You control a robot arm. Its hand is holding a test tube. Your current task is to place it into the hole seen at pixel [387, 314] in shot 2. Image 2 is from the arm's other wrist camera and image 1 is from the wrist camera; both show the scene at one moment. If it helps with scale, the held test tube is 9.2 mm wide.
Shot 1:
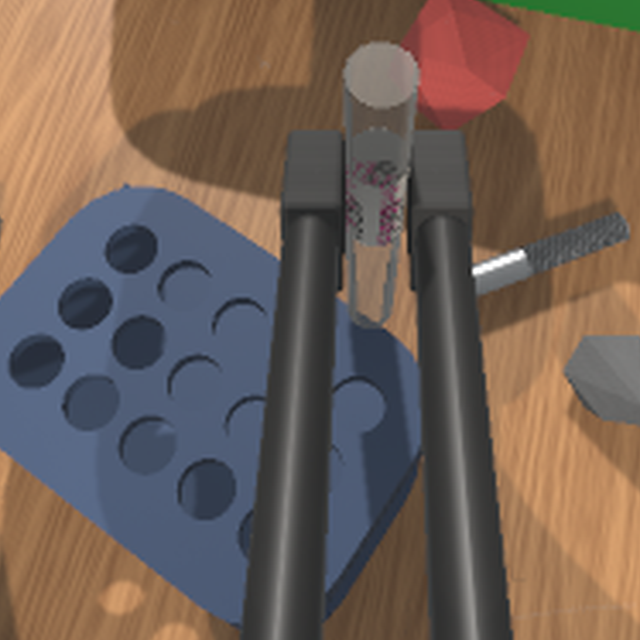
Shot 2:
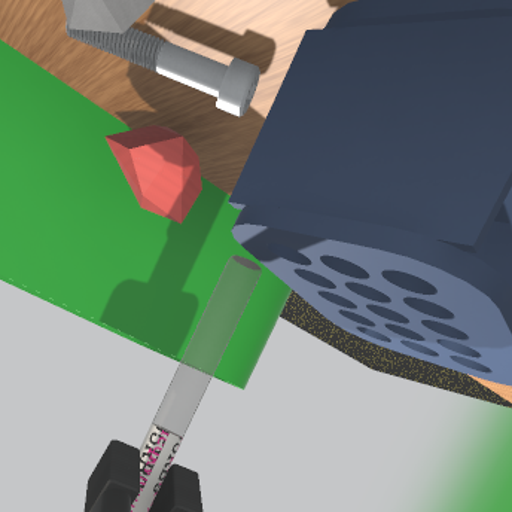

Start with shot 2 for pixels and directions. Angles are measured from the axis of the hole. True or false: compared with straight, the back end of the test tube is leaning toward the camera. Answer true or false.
true
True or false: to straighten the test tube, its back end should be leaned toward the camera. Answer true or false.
false
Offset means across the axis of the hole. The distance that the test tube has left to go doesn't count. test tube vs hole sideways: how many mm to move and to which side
37.5 mm, right
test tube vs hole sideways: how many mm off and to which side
37.5 mm, left
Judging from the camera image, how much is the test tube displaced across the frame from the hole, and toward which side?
37.5 mm toward the left
